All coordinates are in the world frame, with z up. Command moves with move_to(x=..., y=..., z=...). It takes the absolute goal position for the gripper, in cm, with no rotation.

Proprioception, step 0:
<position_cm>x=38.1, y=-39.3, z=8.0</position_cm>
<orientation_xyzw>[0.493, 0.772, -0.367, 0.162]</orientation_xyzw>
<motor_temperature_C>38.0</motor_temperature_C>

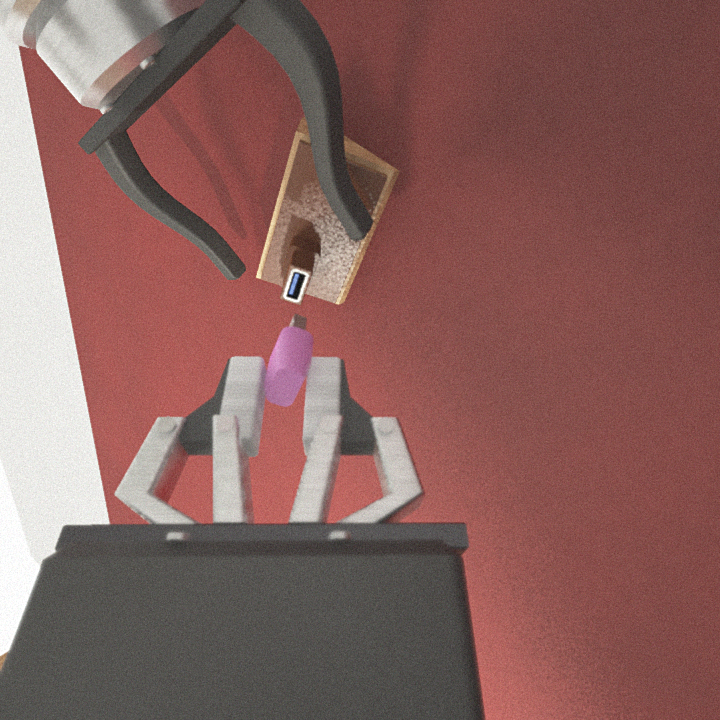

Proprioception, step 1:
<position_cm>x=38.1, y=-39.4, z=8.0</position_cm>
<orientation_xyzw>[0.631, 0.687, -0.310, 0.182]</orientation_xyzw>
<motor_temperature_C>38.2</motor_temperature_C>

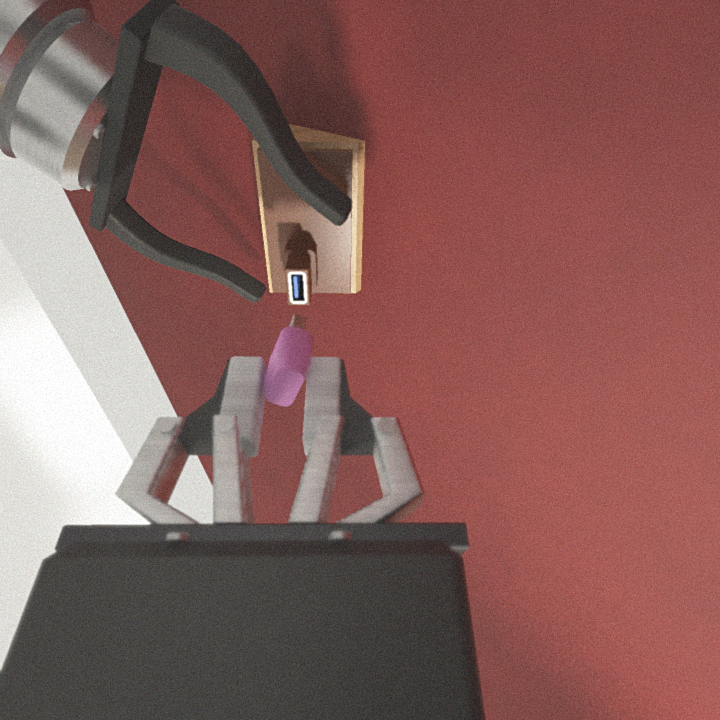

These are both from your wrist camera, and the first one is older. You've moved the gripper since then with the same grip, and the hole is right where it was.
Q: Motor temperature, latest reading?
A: 38.2 C

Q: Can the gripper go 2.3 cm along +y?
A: move_to(x=38.1, y=-37.1, z=8.0)
